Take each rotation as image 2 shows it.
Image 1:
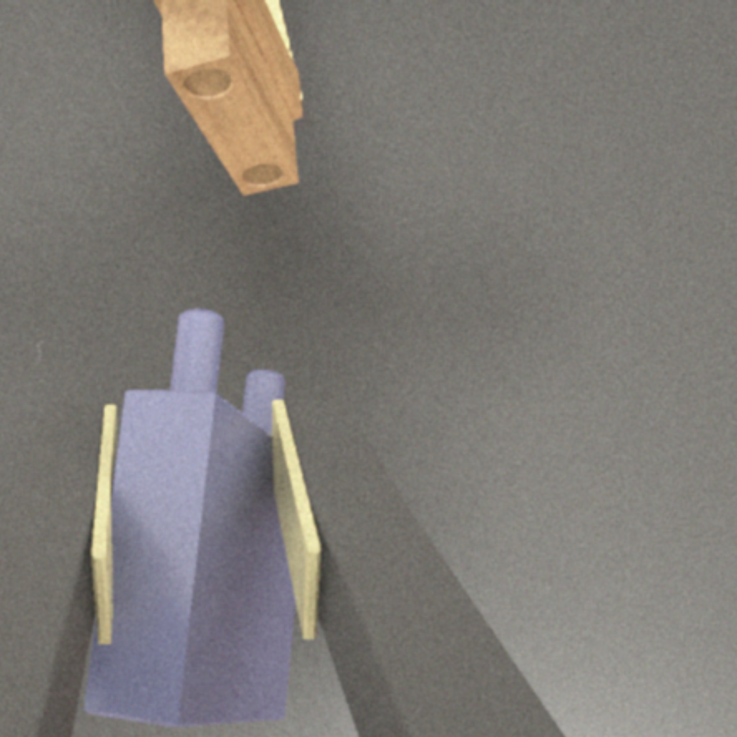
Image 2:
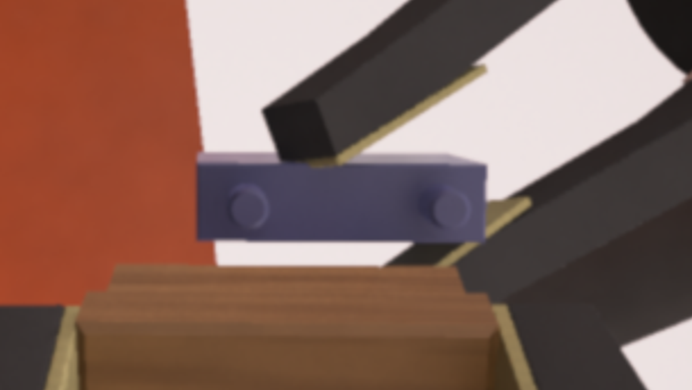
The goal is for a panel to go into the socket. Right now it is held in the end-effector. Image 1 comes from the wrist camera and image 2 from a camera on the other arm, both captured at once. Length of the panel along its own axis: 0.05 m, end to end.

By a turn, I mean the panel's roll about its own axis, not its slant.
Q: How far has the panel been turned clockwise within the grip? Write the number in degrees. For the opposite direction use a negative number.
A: 22

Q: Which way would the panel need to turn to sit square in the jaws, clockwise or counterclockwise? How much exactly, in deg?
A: Counterclockwise, 22°

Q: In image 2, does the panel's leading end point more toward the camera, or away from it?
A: Toward
